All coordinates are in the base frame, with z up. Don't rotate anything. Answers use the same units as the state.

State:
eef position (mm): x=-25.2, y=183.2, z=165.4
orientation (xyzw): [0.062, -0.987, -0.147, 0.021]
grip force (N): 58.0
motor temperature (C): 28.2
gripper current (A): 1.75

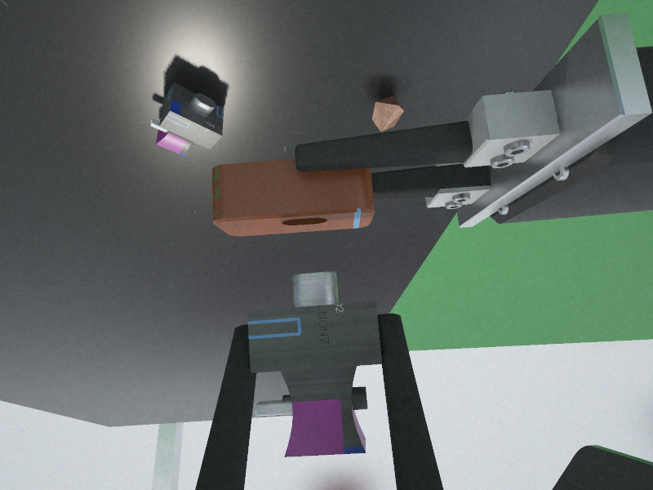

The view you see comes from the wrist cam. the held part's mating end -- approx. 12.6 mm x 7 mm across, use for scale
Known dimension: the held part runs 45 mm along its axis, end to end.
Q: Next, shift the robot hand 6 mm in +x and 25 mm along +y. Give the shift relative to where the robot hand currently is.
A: x=6.0, y=25.0, z=0.0
